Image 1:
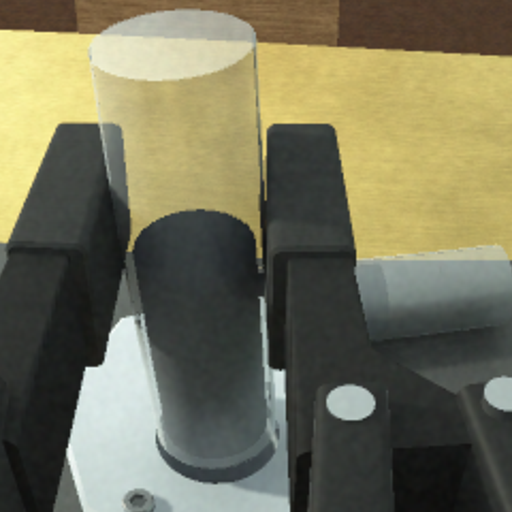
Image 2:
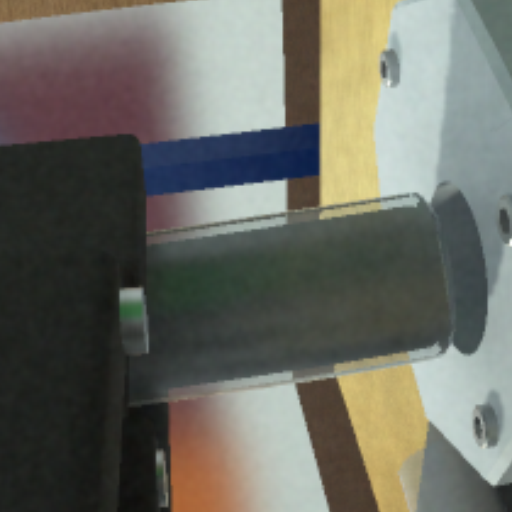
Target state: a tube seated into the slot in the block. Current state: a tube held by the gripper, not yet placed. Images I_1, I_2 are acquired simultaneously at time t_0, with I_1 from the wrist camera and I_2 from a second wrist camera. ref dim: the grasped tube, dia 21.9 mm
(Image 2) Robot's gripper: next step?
Swing the tube's back end 4° towards the camera, pivoting on its tip. Then slide it straight in.
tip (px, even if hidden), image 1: [216, 424]
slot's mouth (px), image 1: [217, 432]
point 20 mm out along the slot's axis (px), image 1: [213, 364]
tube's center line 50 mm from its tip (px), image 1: [189, 206]
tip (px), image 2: [432, 274]
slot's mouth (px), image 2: [455, 268]
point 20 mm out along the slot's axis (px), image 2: [307, 290]
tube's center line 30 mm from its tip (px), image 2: [204, 310]
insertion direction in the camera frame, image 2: [0.99, -0.12, 0.02]
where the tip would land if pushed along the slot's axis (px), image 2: [456, 270]
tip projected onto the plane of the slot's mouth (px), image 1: [217, 434]

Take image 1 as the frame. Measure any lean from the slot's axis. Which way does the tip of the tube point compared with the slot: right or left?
Right

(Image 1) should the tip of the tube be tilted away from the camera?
yes

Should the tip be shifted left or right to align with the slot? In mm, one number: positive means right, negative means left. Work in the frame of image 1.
0
